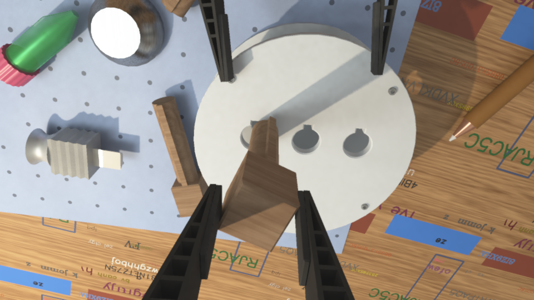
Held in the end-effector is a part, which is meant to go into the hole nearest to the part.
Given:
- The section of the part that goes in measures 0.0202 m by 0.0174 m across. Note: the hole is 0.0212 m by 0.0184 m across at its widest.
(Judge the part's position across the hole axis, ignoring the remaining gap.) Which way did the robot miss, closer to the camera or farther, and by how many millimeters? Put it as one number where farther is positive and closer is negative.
-6 mm
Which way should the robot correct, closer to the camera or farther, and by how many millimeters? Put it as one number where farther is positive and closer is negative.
+6 mm
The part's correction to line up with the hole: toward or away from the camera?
Away
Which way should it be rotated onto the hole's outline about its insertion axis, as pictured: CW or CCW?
CCW
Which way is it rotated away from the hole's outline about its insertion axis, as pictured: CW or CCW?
CW
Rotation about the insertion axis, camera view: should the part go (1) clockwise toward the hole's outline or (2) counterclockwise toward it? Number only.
2
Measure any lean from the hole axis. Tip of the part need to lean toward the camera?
Yes
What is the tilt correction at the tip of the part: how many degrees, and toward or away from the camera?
5° toward the camera
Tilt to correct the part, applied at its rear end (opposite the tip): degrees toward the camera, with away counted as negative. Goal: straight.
-5°
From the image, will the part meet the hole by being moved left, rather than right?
Yes
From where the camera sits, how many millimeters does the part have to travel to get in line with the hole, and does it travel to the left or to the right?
6 mm, to the left
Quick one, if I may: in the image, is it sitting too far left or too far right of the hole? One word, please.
right
